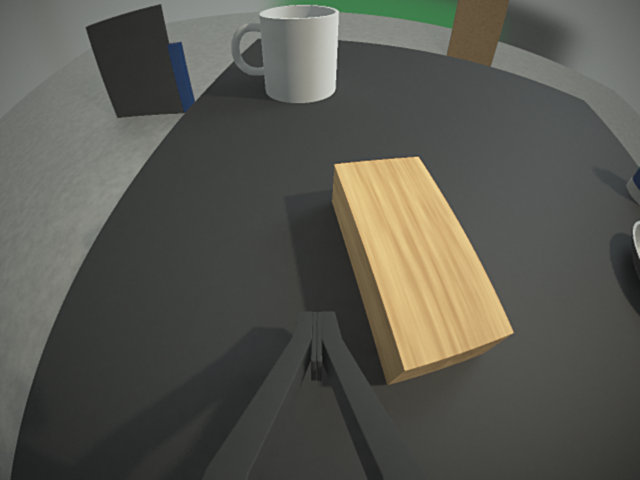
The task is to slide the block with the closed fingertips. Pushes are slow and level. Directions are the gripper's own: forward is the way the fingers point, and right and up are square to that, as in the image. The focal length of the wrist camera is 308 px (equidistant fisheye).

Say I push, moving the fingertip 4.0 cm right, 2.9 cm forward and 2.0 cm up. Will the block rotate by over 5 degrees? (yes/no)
no
